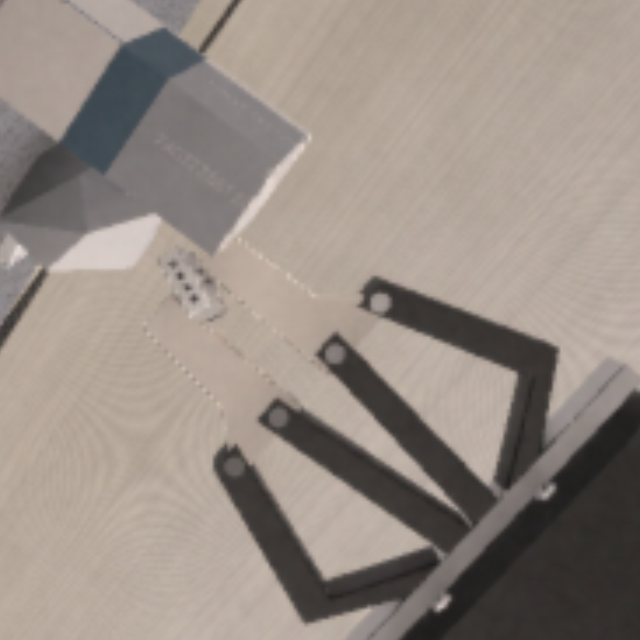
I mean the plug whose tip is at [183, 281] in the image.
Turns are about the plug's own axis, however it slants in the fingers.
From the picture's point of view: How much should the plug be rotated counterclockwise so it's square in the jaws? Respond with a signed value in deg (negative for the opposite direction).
18.2
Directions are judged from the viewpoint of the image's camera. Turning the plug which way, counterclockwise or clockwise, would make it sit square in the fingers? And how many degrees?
18.2 deg counterclockwise
